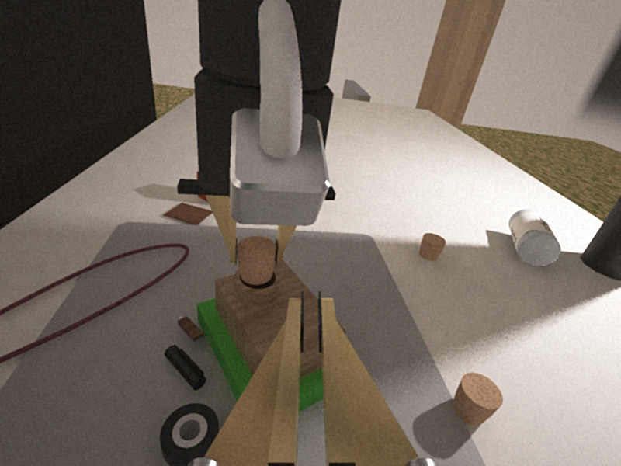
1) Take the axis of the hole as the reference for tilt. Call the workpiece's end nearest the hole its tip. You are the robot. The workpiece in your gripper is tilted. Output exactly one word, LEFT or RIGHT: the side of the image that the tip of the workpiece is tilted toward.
RIGHT
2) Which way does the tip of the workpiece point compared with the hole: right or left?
Right
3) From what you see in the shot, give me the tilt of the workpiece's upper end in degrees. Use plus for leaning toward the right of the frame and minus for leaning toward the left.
-2.7°
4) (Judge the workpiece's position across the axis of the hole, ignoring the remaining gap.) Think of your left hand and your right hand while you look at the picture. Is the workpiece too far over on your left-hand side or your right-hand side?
It's too far over on the left-hand side.
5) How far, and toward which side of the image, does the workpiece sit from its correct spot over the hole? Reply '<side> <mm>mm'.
left 1.2mm
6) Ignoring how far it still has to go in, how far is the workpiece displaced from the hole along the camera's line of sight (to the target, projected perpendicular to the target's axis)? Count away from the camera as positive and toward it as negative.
+2.0 mm
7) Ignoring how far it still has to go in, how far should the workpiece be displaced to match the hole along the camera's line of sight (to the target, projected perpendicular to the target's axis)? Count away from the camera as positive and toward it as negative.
-2.0 mm
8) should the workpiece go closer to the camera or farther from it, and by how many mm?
closer to the camera, 2.0 mm
